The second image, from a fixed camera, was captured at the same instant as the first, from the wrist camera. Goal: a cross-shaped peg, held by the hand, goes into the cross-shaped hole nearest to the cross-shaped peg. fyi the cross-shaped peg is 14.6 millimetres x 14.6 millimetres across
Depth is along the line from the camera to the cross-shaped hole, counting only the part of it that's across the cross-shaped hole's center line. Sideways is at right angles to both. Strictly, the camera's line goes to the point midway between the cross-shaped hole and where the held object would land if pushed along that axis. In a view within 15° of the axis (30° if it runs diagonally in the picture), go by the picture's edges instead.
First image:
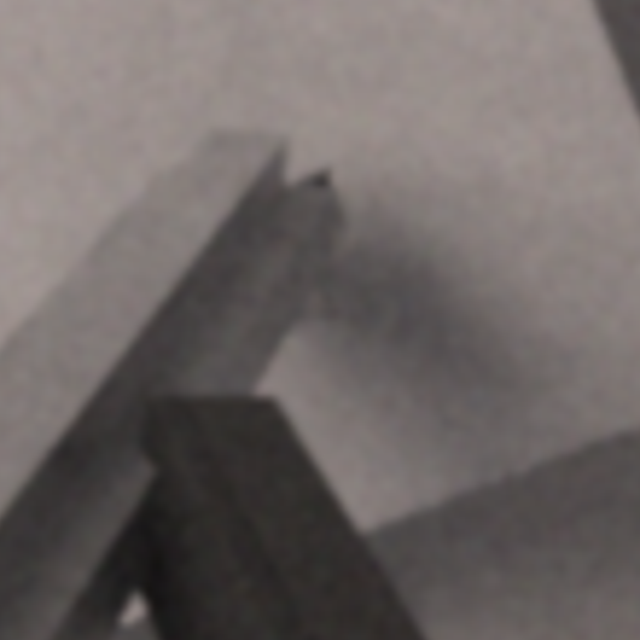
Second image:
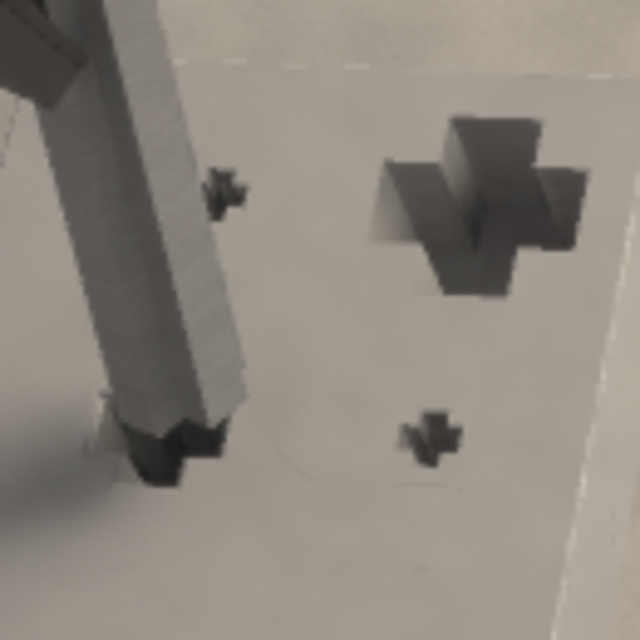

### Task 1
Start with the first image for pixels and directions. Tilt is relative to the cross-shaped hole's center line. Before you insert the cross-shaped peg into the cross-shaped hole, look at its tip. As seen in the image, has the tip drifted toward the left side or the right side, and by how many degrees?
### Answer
The right side, 18 degrees
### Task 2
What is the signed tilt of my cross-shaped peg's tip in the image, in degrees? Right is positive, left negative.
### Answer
18°
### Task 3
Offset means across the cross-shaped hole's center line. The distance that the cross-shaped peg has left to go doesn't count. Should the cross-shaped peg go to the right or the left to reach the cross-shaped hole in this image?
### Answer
The right
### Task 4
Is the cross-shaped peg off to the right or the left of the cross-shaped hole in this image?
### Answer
The left
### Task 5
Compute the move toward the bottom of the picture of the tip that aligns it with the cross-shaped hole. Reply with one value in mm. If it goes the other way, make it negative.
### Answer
4
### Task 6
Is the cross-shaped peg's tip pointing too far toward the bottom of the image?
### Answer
No
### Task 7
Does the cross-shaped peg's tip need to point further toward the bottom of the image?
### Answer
Yes
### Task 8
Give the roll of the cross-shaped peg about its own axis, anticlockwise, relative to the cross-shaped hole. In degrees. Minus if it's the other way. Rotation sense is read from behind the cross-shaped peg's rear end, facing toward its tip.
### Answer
-26
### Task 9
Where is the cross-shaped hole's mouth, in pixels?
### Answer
(261, 249)
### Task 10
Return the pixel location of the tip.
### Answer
(243, 215)
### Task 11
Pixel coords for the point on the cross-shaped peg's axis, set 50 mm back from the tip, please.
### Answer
(74, 445)
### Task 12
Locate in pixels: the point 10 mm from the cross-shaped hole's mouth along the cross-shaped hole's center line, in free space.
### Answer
(276, 269)
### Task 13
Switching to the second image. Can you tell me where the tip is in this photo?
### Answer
(182, 393)
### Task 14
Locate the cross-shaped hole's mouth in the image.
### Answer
(158, 426)
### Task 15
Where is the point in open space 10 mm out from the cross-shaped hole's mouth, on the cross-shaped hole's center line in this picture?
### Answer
(135, 386)
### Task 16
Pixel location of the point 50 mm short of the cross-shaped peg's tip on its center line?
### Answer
(95, 53)
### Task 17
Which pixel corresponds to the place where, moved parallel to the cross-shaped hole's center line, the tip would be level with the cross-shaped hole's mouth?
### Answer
(199, 423)
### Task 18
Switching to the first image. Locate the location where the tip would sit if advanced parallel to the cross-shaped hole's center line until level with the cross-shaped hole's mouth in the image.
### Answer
(233, 203)
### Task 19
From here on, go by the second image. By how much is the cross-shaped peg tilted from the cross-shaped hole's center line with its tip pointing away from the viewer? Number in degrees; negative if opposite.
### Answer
-17
